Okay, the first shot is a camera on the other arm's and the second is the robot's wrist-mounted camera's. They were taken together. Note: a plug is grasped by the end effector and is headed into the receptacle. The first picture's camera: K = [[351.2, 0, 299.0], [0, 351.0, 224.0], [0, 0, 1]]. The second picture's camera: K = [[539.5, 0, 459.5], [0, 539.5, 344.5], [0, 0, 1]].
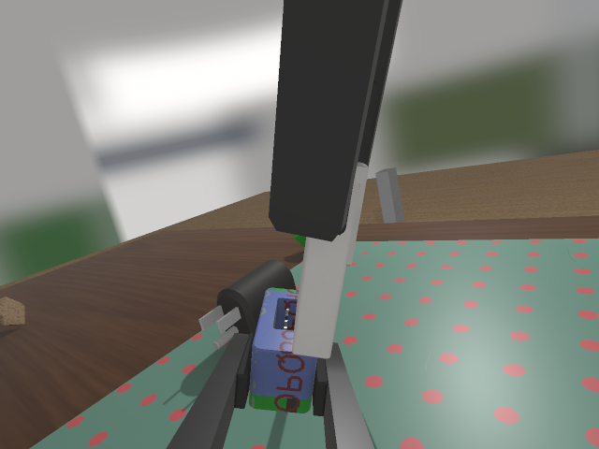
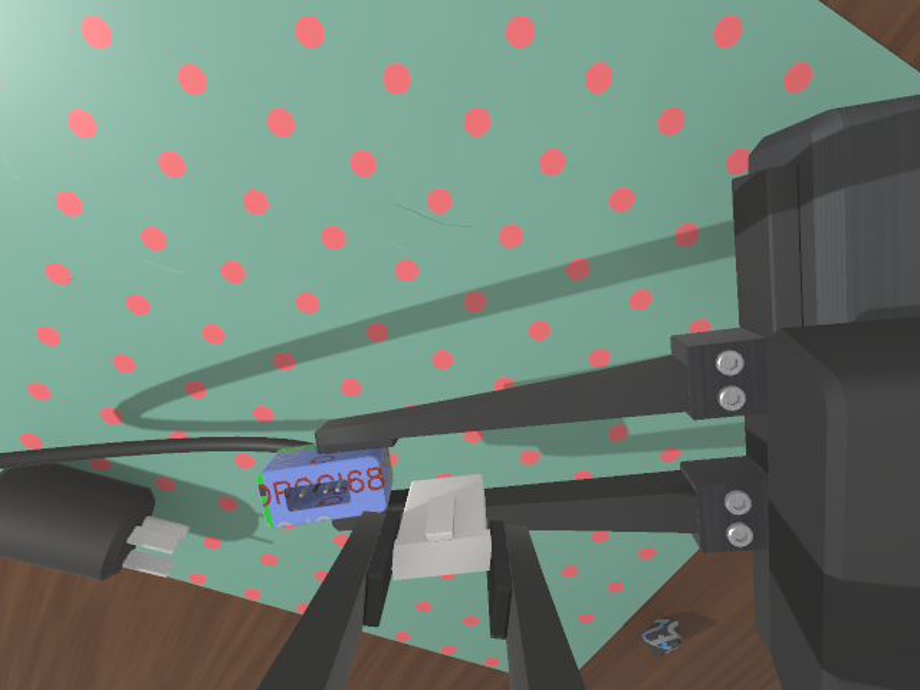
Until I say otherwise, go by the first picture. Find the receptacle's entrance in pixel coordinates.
(287, 313)

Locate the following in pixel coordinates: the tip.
(311, 329)

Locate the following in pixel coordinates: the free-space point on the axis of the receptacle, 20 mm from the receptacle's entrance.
(294, 241)

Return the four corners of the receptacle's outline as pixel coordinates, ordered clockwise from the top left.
(277, 297), (299, 299), (297, 331), (272, 328)

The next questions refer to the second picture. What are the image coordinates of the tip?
(448, 489)

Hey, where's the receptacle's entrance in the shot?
(317, 495)

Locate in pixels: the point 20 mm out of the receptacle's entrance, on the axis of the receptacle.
(295, 538)

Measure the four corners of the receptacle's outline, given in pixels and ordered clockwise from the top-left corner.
(283, 488), (347, 479), (351, 502), (288, 512)

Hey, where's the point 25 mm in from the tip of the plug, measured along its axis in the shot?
(442, 551)

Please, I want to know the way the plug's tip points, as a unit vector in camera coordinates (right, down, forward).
[0.02, -0.14, 0.99]

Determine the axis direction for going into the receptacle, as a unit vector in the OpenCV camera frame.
[-0.03, -0.17, 0.98]

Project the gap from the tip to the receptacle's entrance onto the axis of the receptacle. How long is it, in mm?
17 mm

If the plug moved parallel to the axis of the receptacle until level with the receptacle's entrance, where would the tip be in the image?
(447, 459)

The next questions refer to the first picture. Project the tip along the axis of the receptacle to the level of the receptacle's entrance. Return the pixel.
(301, 413)

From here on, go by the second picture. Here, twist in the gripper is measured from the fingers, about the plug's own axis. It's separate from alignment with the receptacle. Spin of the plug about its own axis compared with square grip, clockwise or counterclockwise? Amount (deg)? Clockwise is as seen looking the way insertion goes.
Counterclockwise, 12°

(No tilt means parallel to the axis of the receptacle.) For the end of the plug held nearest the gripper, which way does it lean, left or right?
left

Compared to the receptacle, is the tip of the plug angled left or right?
Right.

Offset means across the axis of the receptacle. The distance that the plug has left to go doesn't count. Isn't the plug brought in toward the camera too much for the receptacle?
Yes

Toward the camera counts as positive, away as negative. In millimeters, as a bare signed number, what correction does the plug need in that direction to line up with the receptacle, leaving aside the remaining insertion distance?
-17

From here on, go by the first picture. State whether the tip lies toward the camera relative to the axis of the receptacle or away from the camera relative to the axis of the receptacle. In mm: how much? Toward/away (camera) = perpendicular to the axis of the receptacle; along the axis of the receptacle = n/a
Toward, 32 mm
